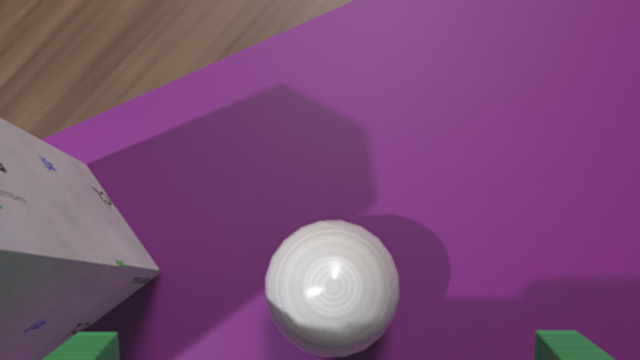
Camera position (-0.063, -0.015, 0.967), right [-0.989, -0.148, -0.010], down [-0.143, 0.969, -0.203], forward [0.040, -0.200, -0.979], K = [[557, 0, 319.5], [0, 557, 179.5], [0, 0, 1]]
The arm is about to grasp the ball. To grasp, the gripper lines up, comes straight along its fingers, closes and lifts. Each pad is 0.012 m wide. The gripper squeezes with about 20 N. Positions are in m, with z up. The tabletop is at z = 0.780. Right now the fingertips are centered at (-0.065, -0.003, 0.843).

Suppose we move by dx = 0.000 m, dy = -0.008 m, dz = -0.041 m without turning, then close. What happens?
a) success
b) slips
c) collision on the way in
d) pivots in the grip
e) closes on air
a
